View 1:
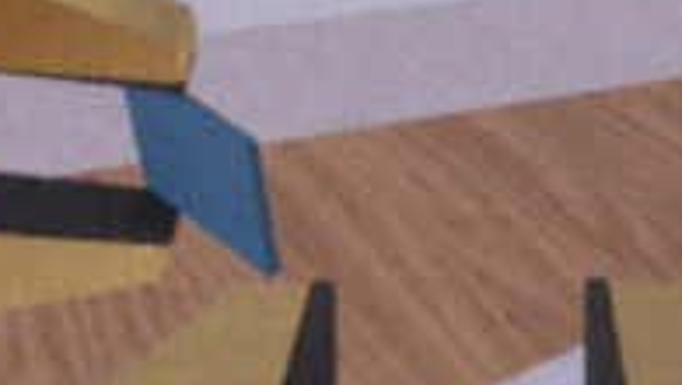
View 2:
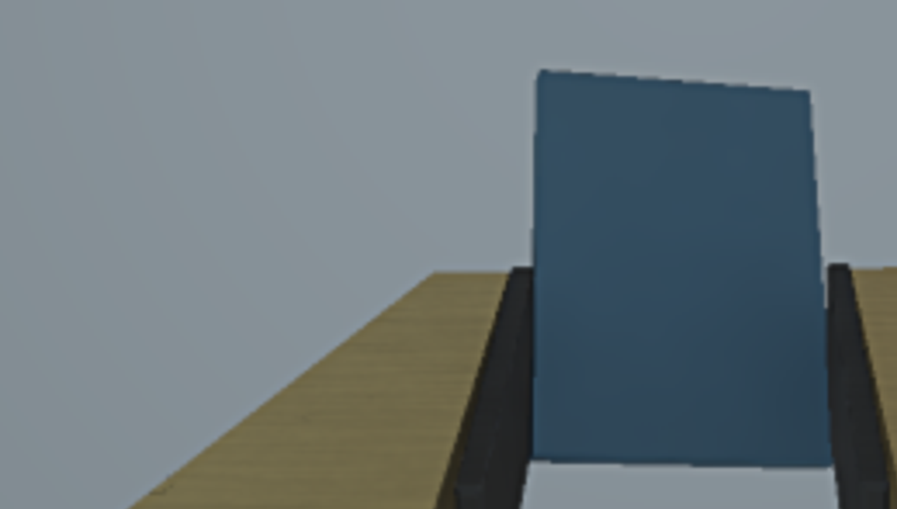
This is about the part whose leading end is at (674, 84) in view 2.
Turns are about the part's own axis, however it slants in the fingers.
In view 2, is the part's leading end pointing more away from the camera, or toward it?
Away

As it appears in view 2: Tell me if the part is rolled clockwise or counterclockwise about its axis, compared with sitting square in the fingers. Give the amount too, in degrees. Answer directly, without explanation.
Clockwise, 15°
